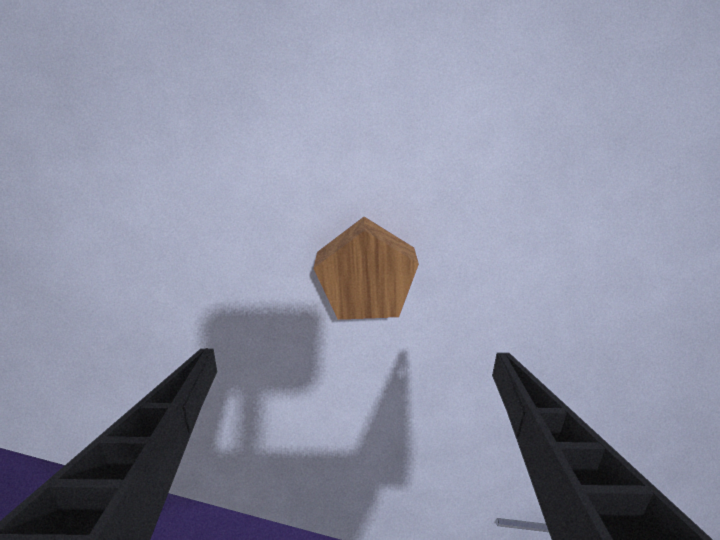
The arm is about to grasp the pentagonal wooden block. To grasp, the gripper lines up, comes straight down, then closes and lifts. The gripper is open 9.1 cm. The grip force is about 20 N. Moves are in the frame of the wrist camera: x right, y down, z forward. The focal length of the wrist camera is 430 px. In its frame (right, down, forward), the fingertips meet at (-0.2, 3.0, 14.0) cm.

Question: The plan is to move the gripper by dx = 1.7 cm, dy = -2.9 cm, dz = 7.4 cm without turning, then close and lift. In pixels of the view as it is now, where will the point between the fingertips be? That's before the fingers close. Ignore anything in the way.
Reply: (390, 272)

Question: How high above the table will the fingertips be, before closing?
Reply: 1.4 cm

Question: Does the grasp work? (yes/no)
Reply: yes
